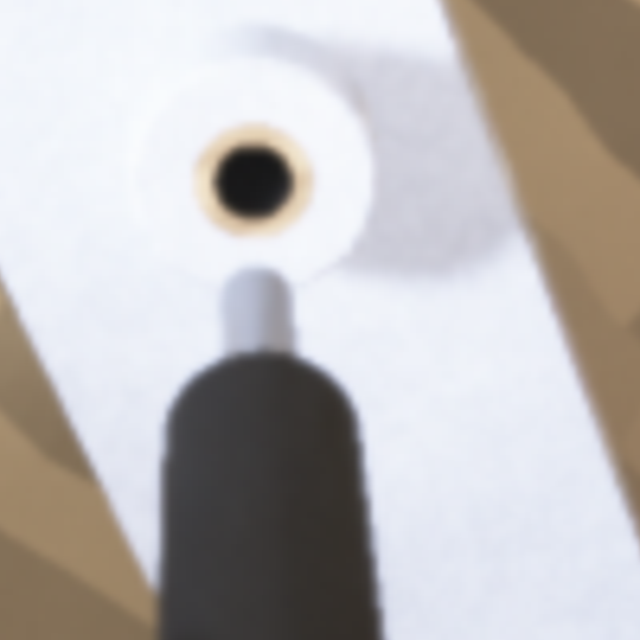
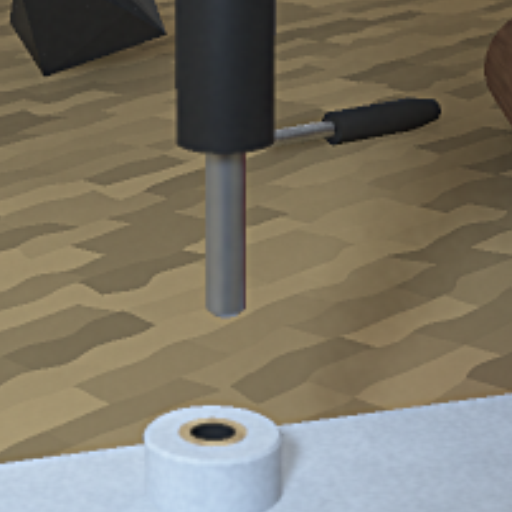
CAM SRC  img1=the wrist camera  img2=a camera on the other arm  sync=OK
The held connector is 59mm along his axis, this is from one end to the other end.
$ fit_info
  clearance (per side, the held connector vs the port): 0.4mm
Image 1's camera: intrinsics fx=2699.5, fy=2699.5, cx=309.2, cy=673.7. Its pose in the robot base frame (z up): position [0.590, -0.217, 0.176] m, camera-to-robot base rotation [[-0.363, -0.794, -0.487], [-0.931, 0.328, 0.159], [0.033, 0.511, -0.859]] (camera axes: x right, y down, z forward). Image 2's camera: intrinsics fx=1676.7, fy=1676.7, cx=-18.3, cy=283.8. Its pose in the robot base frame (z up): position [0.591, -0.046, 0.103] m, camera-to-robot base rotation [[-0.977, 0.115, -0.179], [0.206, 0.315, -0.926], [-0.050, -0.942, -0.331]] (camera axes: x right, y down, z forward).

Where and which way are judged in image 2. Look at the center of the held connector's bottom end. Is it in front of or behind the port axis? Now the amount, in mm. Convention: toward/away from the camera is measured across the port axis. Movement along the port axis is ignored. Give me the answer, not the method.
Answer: in front, 0.1 mm
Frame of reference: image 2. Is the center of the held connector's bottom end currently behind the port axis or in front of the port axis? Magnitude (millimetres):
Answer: in front, 0.1 mm
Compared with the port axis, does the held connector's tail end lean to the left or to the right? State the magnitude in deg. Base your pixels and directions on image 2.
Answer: 0°
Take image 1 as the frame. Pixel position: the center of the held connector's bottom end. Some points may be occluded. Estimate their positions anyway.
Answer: (256, 294)
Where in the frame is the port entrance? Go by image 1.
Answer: (253, 182)
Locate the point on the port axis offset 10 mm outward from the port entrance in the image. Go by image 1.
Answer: (256, 247)
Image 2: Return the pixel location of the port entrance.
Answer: (212, 432)
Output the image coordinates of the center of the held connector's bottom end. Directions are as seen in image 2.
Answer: (225, 312)
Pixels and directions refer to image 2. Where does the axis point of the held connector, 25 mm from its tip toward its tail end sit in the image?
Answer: (225, 71)
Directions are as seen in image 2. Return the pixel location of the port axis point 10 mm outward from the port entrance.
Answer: (212, 343)
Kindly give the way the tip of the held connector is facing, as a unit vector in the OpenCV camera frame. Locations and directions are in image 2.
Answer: [0.05, 0.94, 0.33]
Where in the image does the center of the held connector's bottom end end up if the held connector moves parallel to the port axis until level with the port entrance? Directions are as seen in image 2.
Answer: (225, 432)
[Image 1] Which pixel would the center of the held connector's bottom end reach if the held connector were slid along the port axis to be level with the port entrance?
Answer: (252, 204)
